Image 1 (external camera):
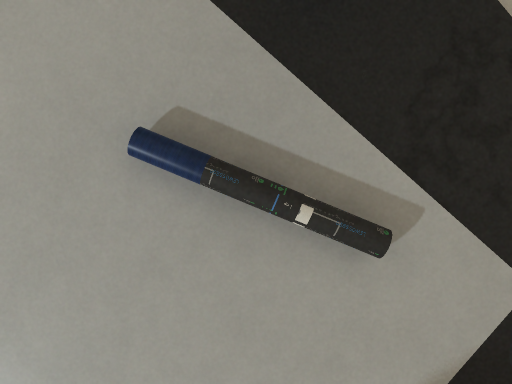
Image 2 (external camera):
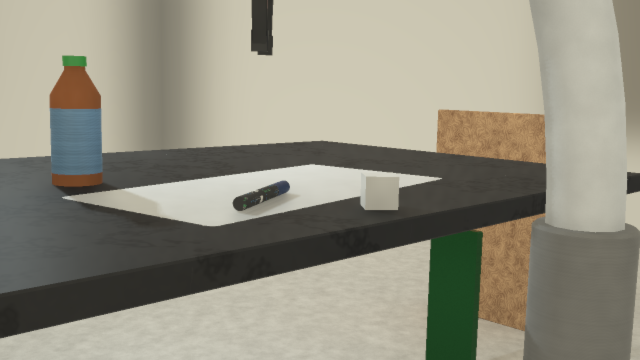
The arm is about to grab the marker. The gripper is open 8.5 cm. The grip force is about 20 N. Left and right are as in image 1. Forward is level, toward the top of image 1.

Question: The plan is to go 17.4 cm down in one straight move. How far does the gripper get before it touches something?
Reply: About 15.6 cm
